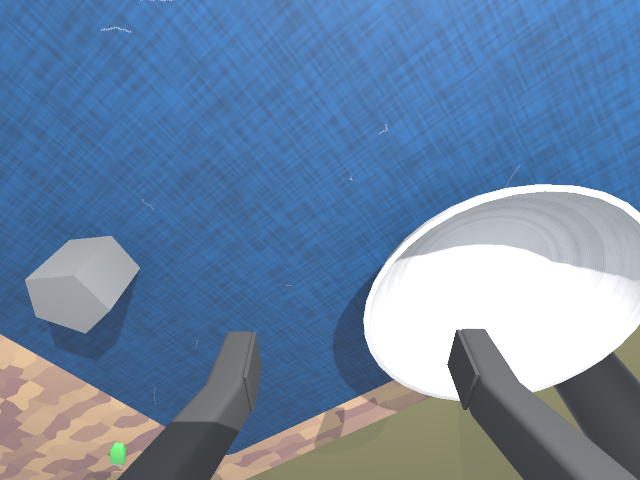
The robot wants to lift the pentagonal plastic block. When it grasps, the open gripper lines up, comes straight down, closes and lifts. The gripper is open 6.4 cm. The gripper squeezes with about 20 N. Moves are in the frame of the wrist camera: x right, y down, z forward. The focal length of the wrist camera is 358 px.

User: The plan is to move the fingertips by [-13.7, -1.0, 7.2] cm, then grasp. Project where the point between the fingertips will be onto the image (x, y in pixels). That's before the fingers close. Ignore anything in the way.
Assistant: [85, 288]

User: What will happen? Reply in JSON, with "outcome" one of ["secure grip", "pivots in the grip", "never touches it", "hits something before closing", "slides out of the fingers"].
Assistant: {"outcome": "secure grip"}

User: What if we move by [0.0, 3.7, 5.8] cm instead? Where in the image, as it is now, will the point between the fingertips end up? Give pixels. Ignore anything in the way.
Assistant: [343, 386]

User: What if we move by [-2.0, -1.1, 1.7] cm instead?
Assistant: [297, 307]
